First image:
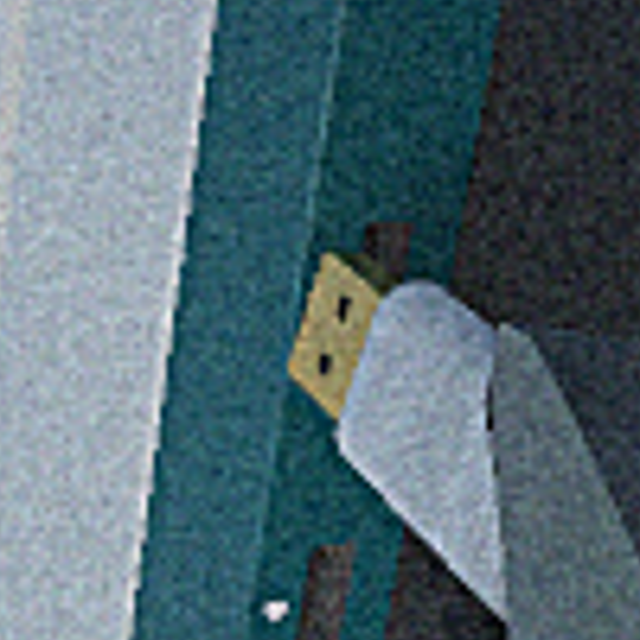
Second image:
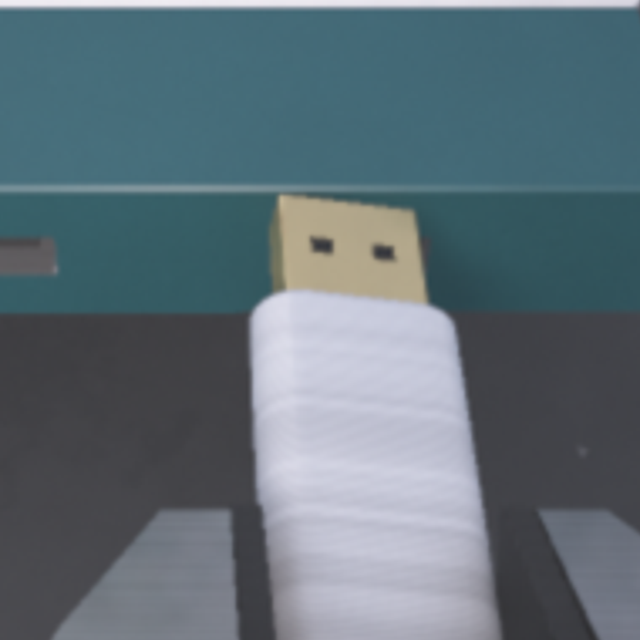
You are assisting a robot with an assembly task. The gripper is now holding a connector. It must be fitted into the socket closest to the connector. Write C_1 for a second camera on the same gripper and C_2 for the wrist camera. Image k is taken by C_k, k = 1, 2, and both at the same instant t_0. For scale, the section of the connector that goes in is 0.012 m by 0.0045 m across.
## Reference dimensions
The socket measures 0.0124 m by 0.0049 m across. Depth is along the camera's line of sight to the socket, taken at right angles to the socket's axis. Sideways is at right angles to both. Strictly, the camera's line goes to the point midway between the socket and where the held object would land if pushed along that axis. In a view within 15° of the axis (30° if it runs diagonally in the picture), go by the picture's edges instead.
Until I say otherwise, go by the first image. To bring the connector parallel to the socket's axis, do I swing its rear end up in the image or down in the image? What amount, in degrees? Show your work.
Leading end at x=326, y=312
20 mm back along its center line: x=438, y=413
If it were straight, that would be at x=435, y=414
The difference has a component of 2.3 px up in the image
At about 12.56 px/mm, that's 2.3 / 12.56 = 0.2 mm
Its rear end leans asin(0.2 / 20) = 1° that way, so its leading end points down in the image
Answer: Down, 1°
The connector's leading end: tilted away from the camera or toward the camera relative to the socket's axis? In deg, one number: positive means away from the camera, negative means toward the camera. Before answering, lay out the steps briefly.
If it were straight, the connector would be seen about 37° from end-on
It's seen about 37° from end-on
Its rear end leans 37 - 37 = 0°
Answer: 0
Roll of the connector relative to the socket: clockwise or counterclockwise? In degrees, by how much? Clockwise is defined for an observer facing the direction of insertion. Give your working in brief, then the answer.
Across its leading end, its midline runs from x=306, y=372 to x=346, y=251
Matched to the socket, that would run from x=316, y=372 to x=336, y=250
So it's rolled about 10° clockwise
Answer: Clockwise, 10°
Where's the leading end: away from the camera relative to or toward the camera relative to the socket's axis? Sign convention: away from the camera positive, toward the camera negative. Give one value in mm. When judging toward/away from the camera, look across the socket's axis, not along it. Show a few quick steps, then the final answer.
The first image: leading end at x=326, y=312, socket at x=378, y=285
The second image: leading end at x=341, y=219, socket at x=358, y=256
Let g be the gap along the axis, d the offset away from the first image's camera, and s the offset downward in the first image
s ≈ 5.0 mm
In the first image it looks -2.0 mm out along the axis: 0.61 g + 0.79 d - 0.02 s = -2.0
In the second image it looks -1.1 mm across the axis (right is positive): -0.73 d - 0.69 s = -1.1
Solving: g = 1.1 mm, d = -3.2 mm
Answer: -3.2
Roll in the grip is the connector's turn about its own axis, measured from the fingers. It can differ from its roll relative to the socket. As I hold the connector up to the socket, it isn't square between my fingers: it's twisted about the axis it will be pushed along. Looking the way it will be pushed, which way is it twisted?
Clockwise
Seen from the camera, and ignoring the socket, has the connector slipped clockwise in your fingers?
Yes
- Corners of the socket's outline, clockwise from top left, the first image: x=365, y=223, x=413, y=222, x=391, y=345, x=344, y=348
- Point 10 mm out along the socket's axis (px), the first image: x=432, y=331
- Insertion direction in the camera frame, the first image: [-0.46, -0.32, 0.83]
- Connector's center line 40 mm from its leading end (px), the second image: x=381, y=626
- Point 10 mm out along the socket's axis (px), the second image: x=367, y=340
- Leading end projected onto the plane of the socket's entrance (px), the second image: x=340, y=212
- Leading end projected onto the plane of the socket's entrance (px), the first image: x=321, y=308
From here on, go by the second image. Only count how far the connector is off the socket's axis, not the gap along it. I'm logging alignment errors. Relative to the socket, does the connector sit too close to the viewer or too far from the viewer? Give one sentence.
It sits too close to the viewer.
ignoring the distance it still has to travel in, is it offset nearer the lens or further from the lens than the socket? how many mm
nearer the lens, 5.7 mm
